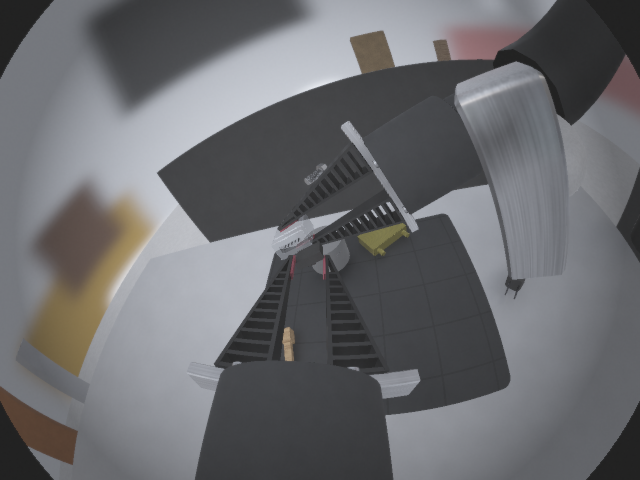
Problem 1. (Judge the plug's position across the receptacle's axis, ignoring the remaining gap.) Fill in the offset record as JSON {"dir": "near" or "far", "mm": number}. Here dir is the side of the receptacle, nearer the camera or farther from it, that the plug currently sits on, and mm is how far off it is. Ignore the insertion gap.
{"dir": "near", "mm": 4.1}

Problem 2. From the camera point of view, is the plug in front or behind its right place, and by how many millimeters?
In front, 4.1 mm

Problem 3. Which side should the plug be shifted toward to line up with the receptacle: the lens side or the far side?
the far side

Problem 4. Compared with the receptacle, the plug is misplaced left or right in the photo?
Right

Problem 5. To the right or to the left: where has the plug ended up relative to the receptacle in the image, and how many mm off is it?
To the right, 13.5 mm

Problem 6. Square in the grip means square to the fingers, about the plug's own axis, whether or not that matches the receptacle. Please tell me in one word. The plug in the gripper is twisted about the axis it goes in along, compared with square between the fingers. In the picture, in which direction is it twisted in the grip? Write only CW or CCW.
CCW
